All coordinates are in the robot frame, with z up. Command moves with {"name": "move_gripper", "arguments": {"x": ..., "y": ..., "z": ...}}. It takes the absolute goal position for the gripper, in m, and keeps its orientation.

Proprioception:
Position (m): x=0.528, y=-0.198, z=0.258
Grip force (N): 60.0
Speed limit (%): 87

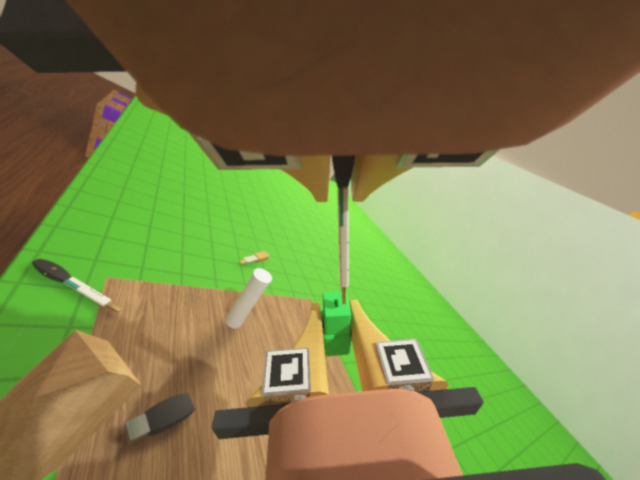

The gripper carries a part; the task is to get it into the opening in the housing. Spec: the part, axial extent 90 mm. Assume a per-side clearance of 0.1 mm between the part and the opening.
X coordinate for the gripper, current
0.528 m
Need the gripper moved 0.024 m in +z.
{"name": "move_gripper", "arguments": {"x": 0.528, "y": -0.198, "z": 0.282}}
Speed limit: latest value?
87%
